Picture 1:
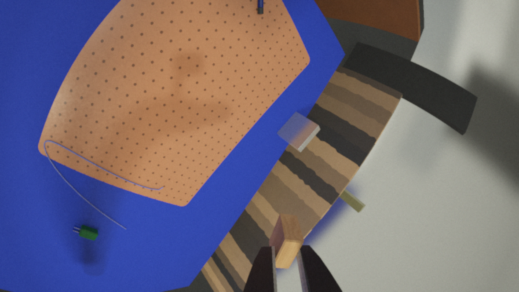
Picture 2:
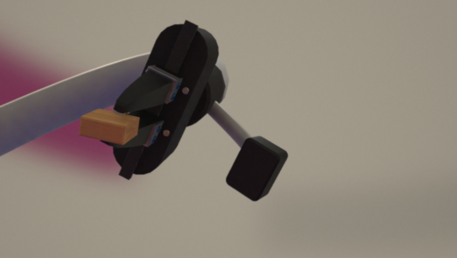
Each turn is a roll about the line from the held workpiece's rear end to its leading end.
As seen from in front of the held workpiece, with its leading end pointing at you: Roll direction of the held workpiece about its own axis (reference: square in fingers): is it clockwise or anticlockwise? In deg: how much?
anticlockwise, 14.6 deg
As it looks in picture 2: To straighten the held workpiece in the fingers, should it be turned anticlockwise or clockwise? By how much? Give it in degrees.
clockwise, 14.6 deg
